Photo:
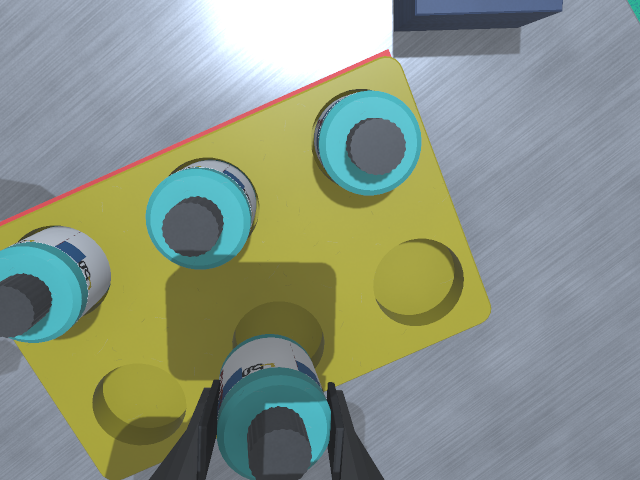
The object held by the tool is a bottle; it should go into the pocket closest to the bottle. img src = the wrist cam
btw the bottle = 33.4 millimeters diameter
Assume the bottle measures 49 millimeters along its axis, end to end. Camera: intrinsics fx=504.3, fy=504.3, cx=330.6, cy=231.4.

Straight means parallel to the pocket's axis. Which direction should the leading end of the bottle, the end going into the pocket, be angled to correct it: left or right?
right
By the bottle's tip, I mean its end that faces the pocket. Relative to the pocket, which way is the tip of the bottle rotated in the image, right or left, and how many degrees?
Left, 6 degrees
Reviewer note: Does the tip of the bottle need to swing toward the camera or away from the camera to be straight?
The tip needs to swing 5° toward the camera.
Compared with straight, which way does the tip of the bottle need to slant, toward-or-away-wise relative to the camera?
Toward the camera
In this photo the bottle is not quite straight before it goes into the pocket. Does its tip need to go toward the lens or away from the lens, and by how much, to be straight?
Toward the lens, 5°
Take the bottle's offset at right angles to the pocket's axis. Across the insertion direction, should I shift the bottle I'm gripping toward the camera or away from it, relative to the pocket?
I should shift it toward the camera.
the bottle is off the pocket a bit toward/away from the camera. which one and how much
away, 2.0 mm
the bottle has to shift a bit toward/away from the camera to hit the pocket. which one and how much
toward, 2.0 mm
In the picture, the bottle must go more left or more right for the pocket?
More right
